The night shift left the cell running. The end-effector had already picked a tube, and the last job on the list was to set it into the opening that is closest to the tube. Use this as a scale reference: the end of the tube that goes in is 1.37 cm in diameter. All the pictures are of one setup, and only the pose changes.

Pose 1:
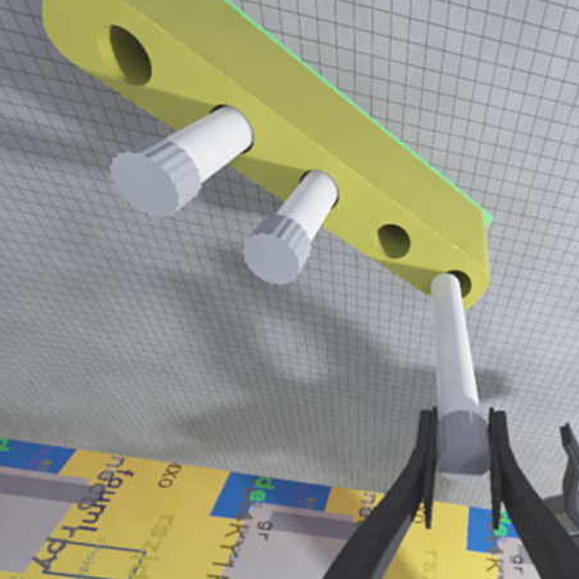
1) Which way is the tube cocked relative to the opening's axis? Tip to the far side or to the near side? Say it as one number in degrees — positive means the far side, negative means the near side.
2

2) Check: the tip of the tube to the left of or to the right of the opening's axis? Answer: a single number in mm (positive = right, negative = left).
-5.1

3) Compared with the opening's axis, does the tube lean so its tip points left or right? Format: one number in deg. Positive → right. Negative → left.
-5
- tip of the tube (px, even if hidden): (445, 285)
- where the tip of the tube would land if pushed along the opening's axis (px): (445, 284)
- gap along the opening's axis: 0.7 mm

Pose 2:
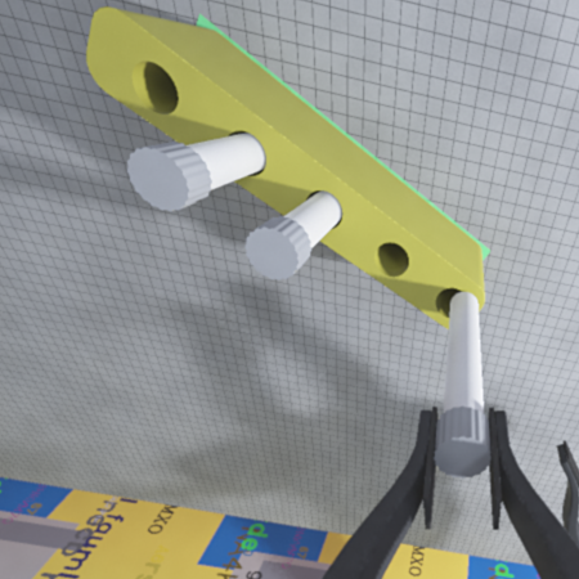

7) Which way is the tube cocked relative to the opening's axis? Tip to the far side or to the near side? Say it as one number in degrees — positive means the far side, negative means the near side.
0

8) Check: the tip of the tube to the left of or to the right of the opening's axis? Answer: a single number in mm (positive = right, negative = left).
6.3

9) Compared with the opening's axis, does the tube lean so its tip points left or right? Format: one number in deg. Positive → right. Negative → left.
-1
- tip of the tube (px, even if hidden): (464, 304)
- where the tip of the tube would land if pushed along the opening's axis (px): (464, 303)
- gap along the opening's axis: 0.2 mm

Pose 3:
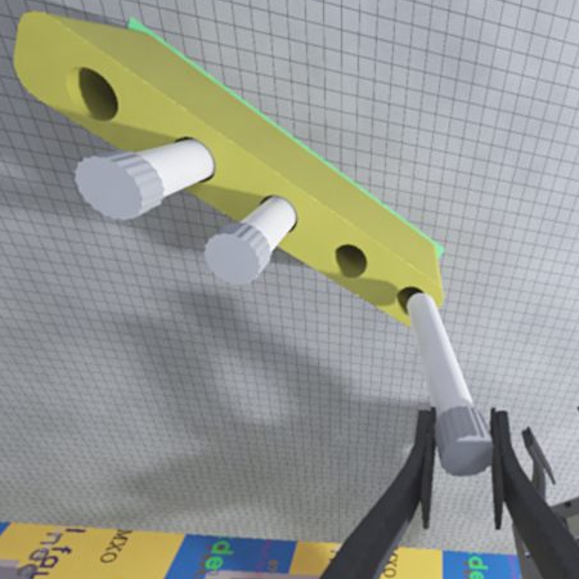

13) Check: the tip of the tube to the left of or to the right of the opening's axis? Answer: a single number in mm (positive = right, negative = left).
4.6

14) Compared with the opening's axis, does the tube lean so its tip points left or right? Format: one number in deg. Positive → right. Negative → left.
-6
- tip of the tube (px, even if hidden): (420, 305)
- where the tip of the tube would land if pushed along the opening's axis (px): (420, 298)
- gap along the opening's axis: 9.4 mm
